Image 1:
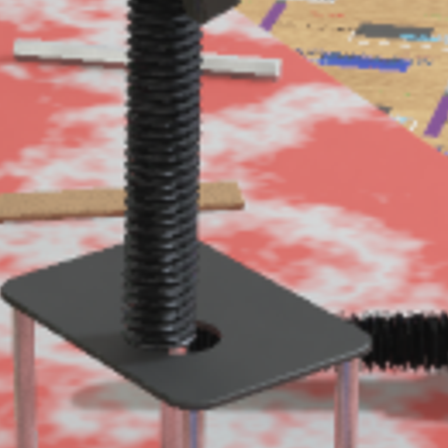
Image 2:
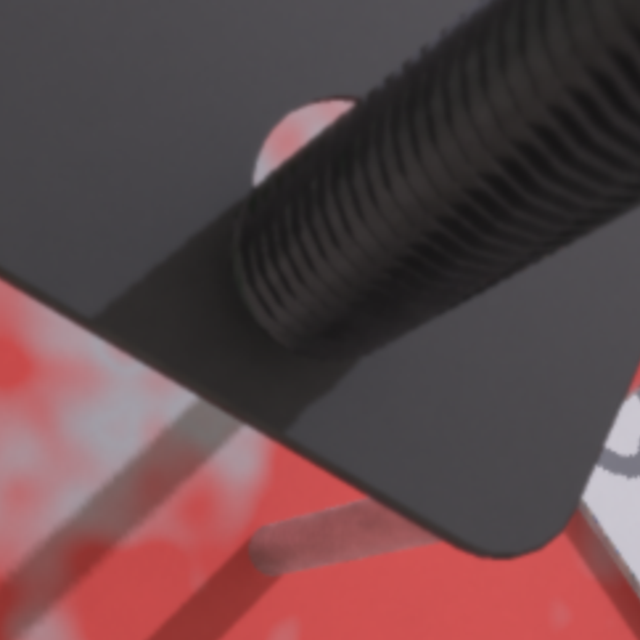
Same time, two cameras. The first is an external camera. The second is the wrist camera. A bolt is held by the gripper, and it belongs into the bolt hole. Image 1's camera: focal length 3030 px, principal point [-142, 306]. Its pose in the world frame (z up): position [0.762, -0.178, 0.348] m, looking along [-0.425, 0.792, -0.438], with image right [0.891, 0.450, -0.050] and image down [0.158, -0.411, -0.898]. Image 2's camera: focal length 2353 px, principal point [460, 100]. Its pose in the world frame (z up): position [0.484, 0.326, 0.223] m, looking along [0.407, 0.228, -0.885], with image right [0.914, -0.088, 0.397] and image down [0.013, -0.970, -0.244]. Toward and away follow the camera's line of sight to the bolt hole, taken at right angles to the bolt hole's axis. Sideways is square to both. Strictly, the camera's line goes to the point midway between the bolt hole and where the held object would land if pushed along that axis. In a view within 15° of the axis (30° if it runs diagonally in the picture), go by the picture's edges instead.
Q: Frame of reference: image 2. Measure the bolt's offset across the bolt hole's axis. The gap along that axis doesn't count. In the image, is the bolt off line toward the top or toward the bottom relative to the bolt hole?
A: Toward the bottom
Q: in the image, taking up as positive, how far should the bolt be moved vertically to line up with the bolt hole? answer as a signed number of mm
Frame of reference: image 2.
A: +3 mm
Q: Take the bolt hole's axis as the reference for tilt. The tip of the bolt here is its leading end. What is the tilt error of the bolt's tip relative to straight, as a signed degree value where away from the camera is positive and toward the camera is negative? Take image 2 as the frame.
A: -2°
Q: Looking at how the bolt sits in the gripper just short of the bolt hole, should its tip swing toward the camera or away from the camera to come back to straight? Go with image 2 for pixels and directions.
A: Its tip should swing 2° away from the camera.
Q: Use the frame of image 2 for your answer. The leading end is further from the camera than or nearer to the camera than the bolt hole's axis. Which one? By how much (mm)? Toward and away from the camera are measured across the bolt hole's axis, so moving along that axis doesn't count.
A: 5 mm nearer
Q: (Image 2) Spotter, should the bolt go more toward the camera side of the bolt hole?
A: No
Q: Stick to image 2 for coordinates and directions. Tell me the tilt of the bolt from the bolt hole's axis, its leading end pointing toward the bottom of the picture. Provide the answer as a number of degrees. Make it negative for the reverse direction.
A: 2
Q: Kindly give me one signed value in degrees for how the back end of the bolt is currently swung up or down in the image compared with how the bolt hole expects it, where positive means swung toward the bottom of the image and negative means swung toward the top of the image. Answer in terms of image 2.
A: -2°
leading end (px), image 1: [159, 336]
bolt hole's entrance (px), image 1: [183, 336]
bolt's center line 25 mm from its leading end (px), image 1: [161, 227]
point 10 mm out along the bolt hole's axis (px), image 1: [183, 293]
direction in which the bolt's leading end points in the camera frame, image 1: [0.02, 0.92, 0.40]
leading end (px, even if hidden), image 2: [324, 261]
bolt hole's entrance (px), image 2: [353, 198]
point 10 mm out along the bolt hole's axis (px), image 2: [402, 169]
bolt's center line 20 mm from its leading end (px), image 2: [426, 192]
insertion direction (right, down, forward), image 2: [-0.40, 0.24, 0.88]
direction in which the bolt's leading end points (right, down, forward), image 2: [-0.40, 0.29, 0.87]
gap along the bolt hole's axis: 2 mm
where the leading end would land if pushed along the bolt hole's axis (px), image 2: [316, 265]
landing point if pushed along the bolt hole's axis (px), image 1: [159, 343]
